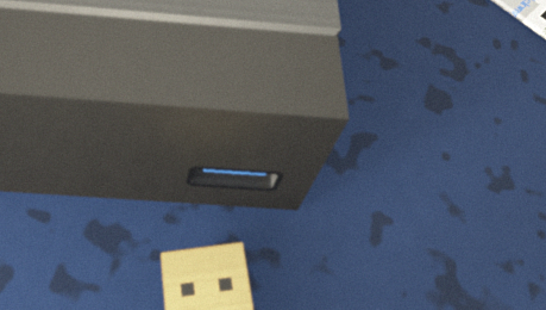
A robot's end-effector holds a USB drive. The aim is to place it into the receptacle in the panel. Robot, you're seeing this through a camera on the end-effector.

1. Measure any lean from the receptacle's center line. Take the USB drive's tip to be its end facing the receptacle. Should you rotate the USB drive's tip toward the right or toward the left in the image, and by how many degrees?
Toward the right, 8°
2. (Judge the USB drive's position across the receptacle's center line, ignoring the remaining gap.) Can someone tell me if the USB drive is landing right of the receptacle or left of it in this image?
It's landing left of it.
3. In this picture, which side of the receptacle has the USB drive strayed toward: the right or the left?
It has strayed toward the left.
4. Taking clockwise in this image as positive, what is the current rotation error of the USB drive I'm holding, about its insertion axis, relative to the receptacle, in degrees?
-8°
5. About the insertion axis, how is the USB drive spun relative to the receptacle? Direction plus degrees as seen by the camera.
CCW 8°
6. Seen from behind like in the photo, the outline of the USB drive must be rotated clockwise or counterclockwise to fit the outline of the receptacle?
clockwise
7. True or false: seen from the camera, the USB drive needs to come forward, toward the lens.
True
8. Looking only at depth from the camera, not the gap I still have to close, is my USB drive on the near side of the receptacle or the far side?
It's on the far side.
